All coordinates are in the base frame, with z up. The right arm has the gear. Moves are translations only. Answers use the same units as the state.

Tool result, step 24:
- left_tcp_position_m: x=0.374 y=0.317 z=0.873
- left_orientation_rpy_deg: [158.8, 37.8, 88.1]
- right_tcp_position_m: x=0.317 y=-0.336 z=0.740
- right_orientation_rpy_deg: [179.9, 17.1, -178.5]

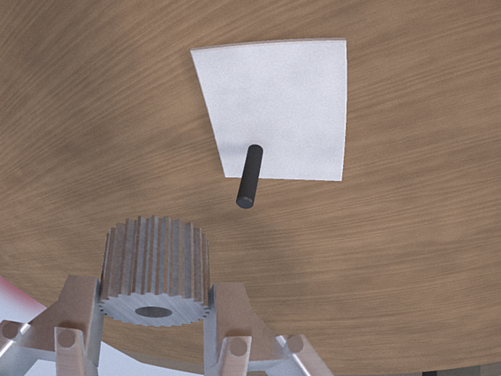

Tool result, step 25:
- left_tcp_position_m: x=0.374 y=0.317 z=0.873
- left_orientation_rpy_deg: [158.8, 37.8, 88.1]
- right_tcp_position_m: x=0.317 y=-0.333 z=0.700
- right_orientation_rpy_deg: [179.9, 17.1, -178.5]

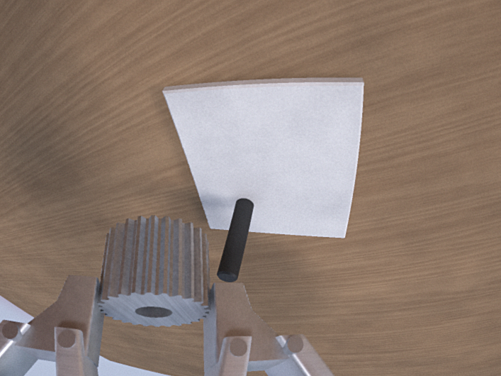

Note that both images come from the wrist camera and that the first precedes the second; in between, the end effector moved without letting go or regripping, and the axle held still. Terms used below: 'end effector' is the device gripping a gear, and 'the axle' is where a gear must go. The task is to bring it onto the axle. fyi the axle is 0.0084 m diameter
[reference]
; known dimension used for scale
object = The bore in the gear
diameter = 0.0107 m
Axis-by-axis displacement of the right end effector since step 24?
x=0.000 y=0.003 z=-0.040
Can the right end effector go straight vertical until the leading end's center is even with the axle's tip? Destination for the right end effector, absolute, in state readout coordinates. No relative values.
x=0.317 y=-0.333 z=0.692
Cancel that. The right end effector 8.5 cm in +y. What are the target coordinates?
x=0.317 y=-0.248 z=0.700
